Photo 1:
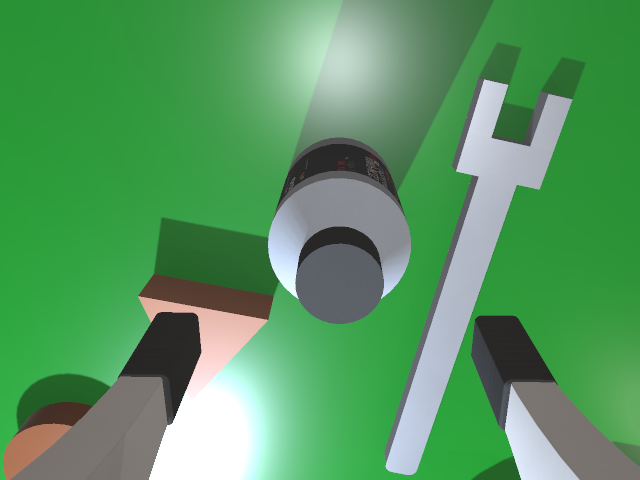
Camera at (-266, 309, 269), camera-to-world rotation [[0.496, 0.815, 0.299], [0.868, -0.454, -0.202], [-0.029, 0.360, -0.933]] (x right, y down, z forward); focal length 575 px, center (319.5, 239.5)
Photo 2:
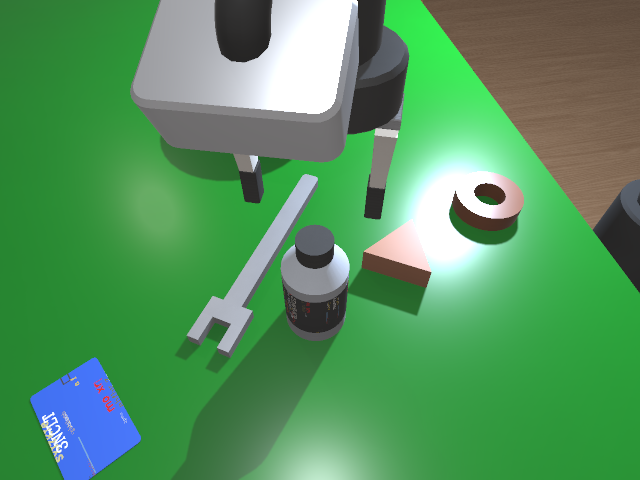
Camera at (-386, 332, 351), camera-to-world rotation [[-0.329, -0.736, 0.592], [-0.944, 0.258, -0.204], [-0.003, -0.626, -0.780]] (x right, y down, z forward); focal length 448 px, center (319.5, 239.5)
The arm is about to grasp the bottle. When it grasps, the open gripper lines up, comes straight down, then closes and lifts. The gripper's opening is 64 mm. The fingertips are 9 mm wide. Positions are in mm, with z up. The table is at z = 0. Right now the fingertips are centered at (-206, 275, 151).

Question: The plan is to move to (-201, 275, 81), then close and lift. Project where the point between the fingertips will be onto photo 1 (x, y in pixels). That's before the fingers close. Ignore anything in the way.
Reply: (342, 242)

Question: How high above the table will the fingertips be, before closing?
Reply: 81 mm

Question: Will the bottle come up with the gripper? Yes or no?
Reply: Yes
